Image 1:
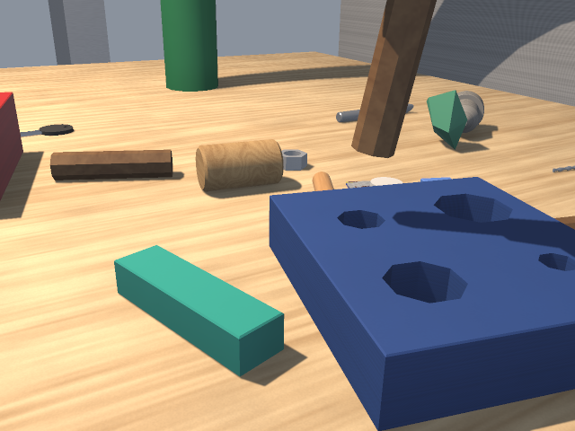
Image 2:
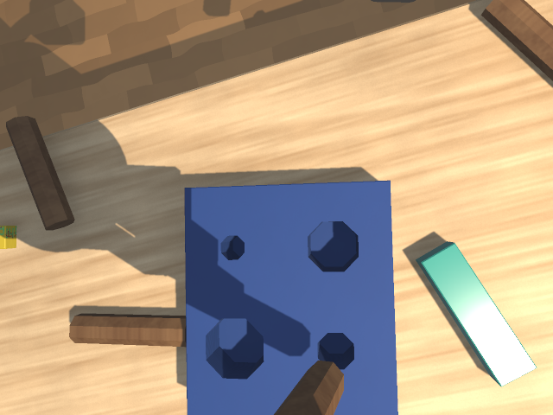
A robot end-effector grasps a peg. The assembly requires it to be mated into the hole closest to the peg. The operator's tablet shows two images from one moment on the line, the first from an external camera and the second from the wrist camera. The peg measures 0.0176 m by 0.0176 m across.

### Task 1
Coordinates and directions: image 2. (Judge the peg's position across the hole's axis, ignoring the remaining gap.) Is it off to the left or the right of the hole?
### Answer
left

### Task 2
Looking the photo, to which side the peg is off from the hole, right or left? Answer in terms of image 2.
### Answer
Left

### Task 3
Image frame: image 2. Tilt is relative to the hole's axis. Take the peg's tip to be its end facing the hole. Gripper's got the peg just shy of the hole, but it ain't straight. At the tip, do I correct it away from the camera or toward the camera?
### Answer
Toward

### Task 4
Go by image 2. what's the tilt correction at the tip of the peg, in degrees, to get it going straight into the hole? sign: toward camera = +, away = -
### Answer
+2°

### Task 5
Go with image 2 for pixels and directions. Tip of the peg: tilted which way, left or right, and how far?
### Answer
10° to the right

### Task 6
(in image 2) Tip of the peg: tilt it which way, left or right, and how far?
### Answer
10° to the left

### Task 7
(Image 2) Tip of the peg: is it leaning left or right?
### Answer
Right.

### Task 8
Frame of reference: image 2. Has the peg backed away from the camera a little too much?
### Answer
Yes

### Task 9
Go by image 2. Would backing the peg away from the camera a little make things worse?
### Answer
Yes
